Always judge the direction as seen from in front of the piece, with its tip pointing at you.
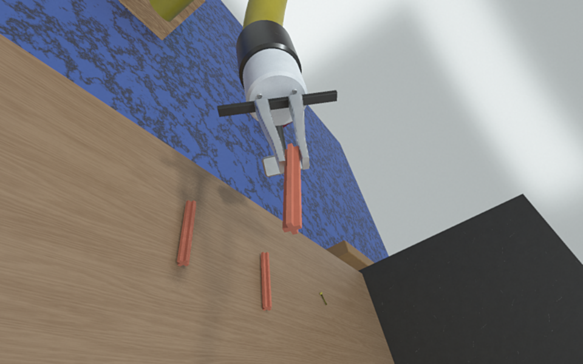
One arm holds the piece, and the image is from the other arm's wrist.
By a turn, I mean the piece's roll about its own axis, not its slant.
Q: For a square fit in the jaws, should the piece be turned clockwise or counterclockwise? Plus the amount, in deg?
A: Clockwise, 18°

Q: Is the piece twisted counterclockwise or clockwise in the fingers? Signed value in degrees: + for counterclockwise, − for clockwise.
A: 18
